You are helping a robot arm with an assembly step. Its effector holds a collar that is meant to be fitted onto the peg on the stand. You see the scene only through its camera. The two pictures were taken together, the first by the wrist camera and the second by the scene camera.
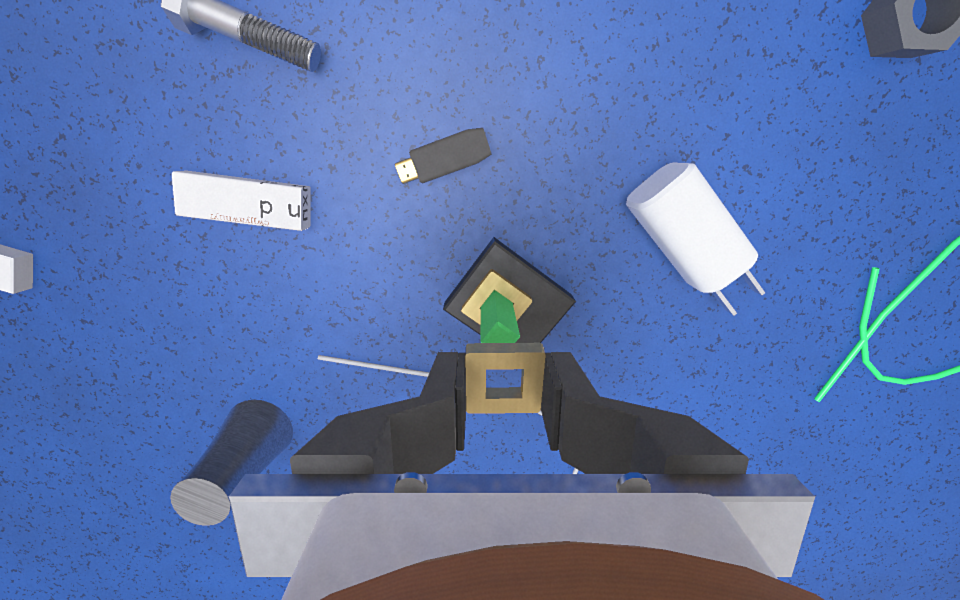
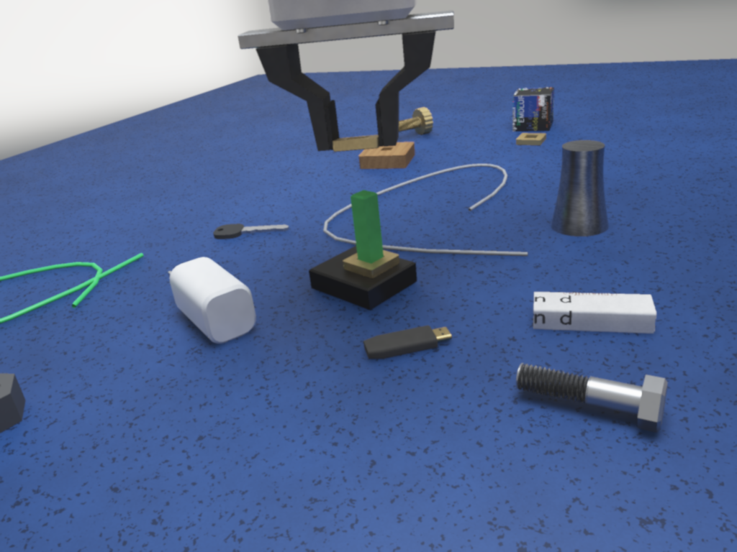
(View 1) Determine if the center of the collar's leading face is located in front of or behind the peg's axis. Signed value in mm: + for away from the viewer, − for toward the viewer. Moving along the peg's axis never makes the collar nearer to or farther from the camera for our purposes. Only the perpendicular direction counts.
0.2

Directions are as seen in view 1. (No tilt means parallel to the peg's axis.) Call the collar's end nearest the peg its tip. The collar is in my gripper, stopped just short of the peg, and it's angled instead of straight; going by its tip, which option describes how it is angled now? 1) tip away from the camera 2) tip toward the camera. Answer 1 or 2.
2

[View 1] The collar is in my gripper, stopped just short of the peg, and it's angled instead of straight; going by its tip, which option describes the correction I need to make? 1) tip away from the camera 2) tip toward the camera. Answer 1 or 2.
1

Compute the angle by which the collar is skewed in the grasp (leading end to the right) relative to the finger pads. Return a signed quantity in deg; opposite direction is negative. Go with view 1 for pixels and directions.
-1

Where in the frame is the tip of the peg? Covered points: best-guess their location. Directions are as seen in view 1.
(500, 340)

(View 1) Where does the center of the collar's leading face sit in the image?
(503, 373)

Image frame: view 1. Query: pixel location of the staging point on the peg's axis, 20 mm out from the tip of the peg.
(503, 369)

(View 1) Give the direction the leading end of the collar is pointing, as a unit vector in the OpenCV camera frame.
[-0.02, -0.48, 0.88]

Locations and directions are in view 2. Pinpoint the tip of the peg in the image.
(363, 193)

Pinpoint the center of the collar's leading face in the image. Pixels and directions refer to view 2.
(359, 148)

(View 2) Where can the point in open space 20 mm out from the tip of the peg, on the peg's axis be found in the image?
(359, 151)

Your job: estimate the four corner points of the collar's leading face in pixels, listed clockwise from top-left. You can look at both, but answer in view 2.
(333, 152), (341, 148), (383, 144), (378, 148)

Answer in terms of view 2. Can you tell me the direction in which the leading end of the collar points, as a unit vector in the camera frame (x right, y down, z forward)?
[0.10, 0.96, 0.27]

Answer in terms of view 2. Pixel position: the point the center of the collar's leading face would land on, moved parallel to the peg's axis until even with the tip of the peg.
(364, 193)

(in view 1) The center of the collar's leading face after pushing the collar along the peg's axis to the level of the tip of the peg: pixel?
(500, 341)
